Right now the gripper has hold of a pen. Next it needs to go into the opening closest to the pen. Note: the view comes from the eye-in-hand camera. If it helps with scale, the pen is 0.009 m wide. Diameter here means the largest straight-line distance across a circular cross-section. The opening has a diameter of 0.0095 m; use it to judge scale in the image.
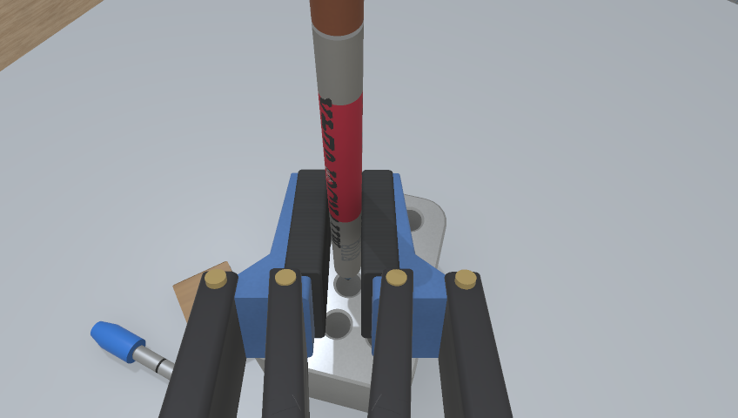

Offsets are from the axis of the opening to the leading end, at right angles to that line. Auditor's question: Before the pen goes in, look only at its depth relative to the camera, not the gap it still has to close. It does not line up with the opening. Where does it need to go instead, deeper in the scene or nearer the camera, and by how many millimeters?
Deeper in the scene, 0.7 mm
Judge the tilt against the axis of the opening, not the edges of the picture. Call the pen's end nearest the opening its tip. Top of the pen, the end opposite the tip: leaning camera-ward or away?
Camera-ward
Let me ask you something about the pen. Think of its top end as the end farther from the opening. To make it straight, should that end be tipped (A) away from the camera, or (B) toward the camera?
A
